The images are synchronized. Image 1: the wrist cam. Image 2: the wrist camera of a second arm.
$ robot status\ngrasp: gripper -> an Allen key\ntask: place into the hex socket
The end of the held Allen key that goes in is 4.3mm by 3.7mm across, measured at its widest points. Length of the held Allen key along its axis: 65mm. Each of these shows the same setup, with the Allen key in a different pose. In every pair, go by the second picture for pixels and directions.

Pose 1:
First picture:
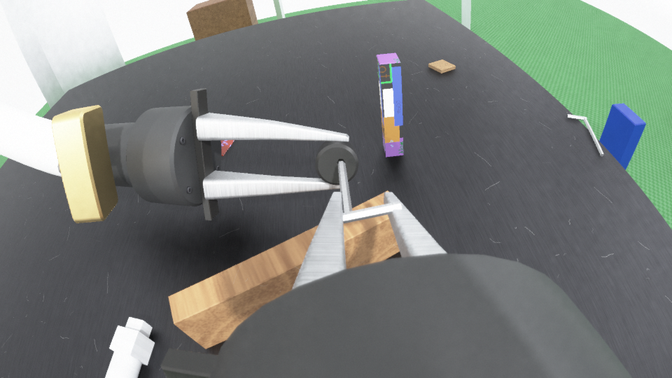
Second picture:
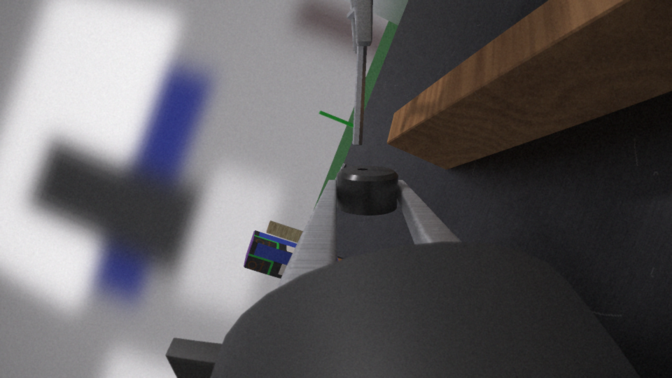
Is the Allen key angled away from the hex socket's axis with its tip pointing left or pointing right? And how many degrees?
left, 2°
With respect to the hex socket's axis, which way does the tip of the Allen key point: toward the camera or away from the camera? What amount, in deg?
toward, 1°

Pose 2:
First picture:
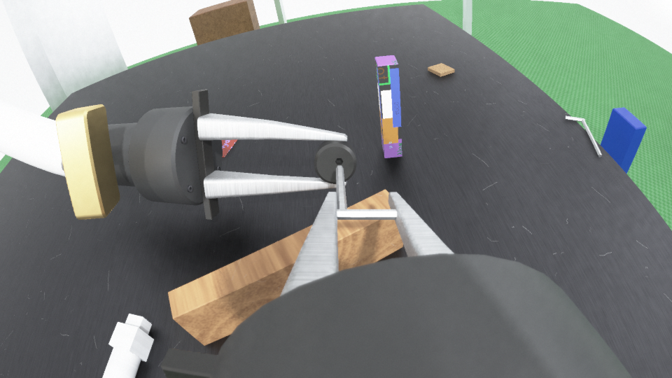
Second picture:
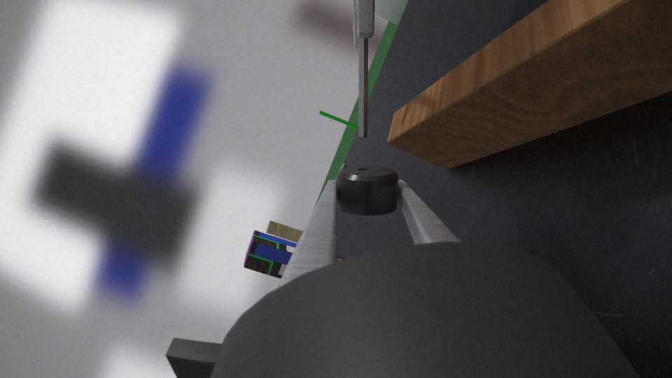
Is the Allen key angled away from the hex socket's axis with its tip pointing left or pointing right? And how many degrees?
0°
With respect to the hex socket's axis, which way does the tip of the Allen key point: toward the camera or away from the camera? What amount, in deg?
0°

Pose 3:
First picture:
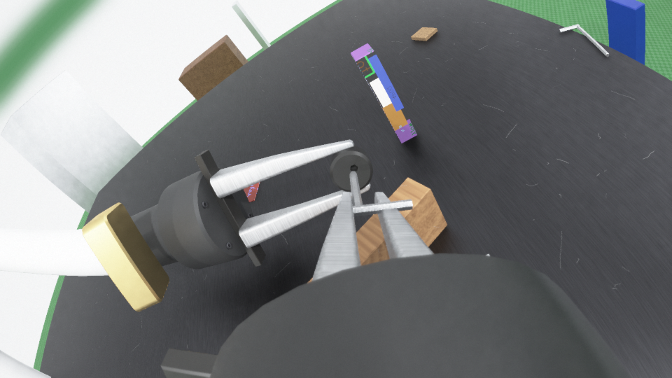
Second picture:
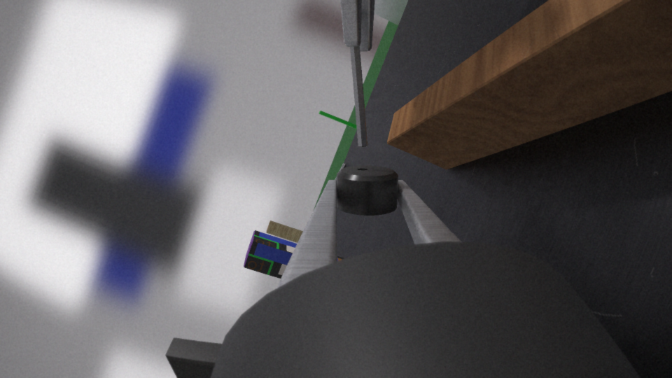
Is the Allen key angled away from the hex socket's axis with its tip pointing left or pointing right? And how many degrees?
right, 5°
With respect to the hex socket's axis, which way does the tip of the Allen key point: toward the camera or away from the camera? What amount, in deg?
0°

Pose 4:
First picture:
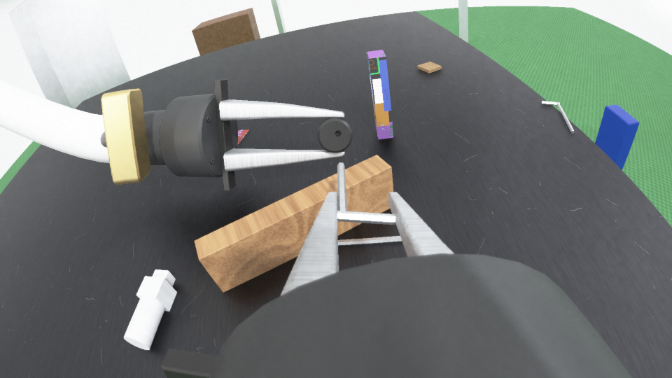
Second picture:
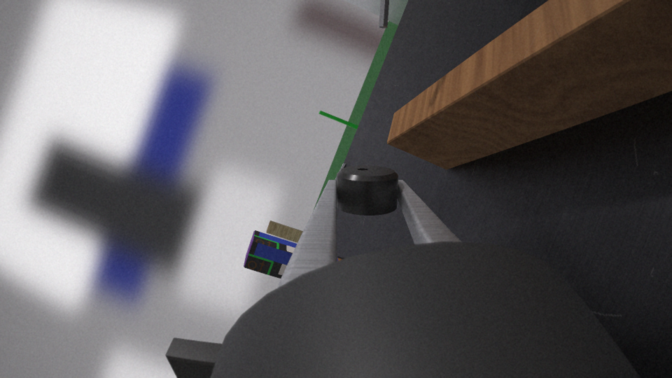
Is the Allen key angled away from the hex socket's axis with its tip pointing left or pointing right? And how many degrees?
left, 4°
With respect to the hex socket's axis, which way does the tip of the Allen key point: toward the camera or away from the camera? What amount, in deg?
0°
